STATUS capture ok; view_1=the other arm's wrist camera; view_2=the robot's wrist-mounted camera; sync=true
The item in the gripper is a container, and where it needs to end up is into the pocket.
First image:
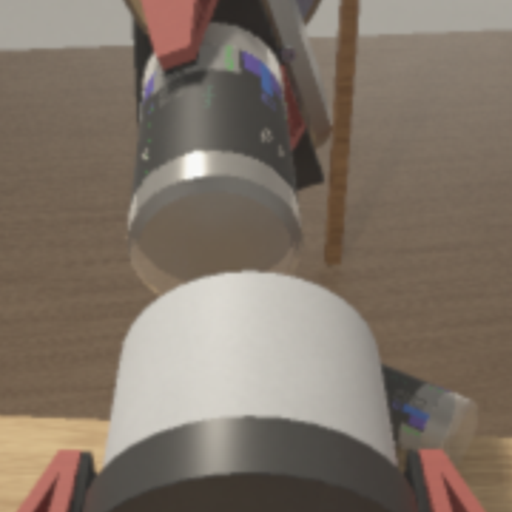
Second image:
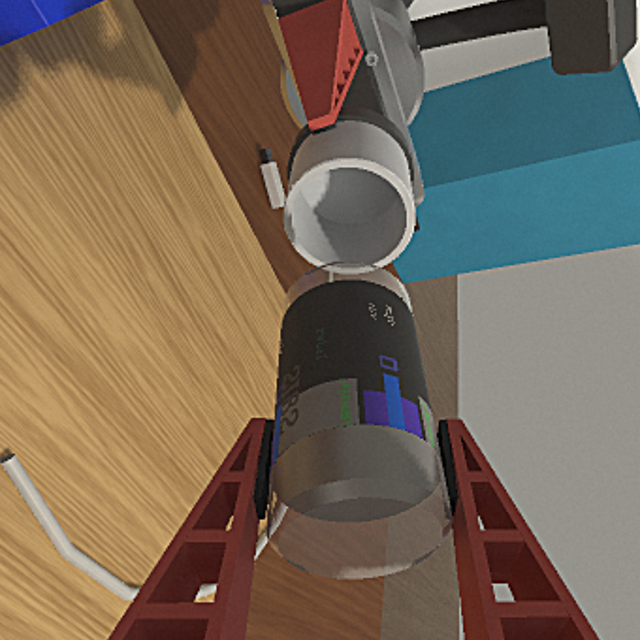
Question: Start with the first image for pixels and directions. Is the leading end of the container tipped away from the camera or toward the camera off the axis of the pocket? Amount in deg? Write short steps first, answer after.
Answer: Leading end at (215, 254)
50 mm back along its center line: (213, 105)
If it were straight, that would be at (222, 115)
The difference has a component of 10.0 px toward the camera
At about 4.13 px/mm, that's 10.0 / 4.13 = 2.4 mm
Its back end leans asin(2.4 / 50) = 3° that way, so its leading end points away from the camera
=> Away, 3°
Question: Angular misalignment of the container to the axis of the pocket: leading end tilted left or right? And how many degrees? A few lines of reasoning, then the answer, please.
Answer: Leading end at (215, 254)
50 mm back along its center line: (213, 105)
If it were straight, that would be at (222, 115)
The difference has a component of 8.7 px left
At about 4.57 px/mm, that's 8.7 / 4.57 = 1.9 mm
Its back end leans asin(1.9 / 50) = 2° that way, so its leading end points right
=> Right, 2°
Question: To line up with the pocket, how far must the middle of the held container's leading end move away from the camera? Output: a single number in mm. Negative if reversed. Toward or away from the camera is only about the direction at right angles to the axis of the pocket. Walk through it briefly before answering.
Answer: The first image: leading end at (215, 254), pocket at (249, 370)
The second image: leading end at (346, 307), pocket at (349, 221)
Let g be the gap along the axis, d the offset away from the first image's camera, and s the offset to the right in the first image
s ≈ -5.9 mm
In the first image it looks 20.1 mm out along the axis: 0.71 g - 0.7 d - 0.02 s = 20.1
In the second image it looks 0.0 mm across the axis (right is positive): -0.92 d - 0.4 s = 0.0
Solving: g = 30.7 mm, d = 2.6 mm
=> -2.6
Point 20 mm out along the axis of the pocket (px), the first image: (249, 282)
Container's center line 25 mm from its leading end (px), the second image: (351, 384)
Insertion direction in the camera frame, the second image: [-0.01, -0.64, 0.77]
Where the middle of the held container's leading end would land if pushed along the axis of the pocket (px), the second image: (348, 240)
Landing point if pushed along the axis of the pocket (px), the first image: (209, 381)
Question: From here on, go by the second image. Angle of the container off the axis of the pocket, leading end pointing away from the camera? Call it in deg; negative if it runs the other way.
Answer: -1
